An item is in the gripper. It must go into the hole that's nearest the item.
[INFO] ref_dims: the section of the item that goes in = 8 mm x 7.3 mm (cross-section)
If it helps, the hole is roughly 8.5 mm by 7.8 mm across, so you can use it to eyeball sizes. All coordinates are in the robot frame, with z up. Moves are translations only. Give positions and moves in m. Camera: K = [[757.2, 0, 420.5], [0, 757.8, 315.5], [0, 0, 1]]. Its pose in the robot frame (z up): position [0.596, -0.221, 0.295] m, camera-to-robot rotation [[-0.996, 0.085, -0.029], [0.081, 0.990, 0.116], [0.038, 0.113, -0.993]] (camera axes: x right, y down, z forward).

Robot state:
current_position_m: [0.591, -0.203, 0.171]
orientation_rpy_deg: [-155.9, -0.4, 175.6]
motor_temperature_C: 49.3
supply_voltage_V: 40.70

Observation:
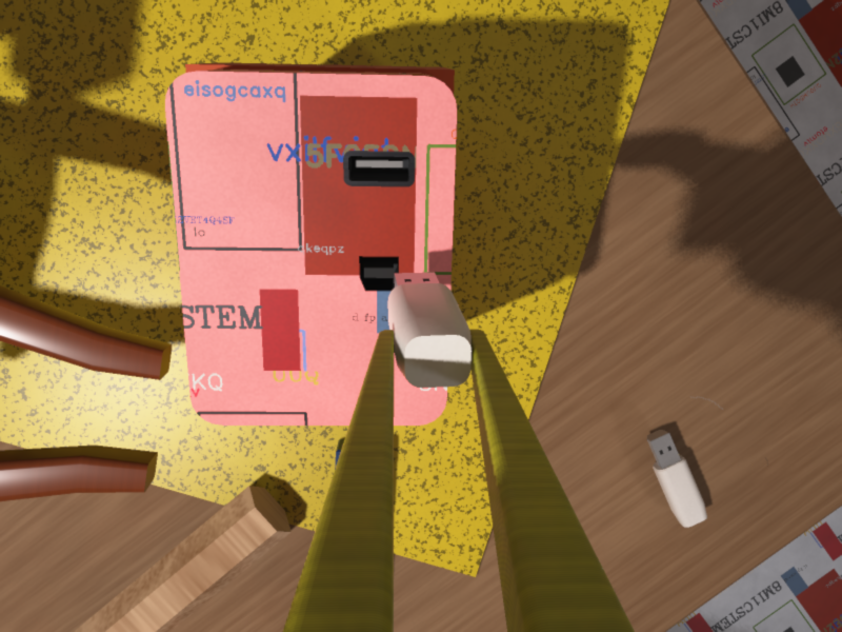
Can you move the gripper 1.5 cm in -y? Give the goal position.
[0.591, -0.218, 0.171]

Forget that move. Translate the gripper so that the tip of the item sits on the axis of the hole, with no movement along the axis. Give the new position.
[0.598, -0.203, 0.171]
